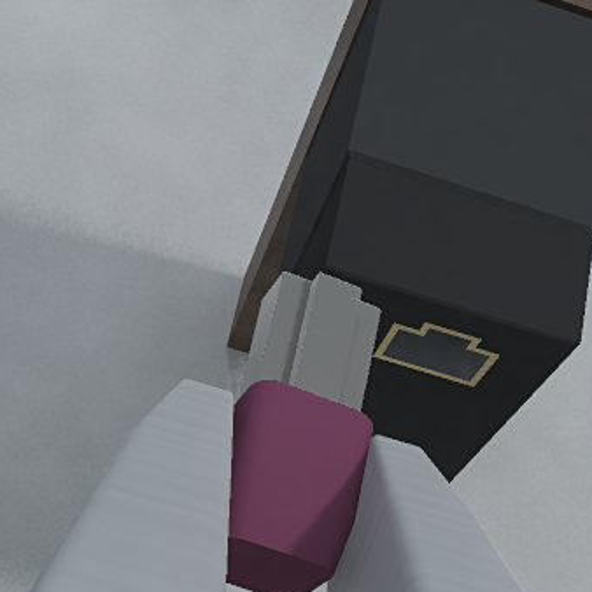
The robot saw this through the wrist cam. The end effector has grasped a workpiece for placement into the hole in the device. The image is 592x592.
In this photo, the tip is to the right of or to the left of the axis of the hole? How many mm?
left, 14.4 mm
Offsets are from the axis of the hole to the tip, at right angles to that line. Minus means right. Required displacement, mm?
-14.4 mm
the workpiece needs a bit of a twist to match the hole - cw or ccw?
ccw
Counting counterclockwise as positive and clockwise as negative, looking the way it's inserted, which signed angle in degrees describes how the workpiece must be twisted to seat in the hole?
8°
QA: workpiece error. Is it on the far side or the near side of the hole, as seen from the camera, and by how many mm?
Near side, 23.0 mm
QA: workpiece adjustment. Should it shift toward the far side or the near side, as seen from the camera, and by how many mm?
Far side, 23.0 mm
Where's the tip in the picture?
[321, 302]
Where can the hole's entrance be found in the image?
[435, 355]
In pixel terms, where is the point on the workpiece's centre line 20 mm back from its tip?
[285, 463]
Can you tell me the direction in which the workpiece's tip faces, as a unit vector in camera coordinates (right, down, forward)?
[0.21, -0.90, 0.38]
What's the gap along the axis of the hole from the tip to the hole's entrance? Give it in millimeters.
10.0 mm
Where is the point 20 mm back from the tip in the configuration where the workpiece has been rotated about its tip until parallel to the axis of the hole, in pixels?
[285, 463]
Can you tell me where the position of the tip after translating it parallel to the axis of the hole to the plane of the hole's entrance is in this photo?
[338, 228]
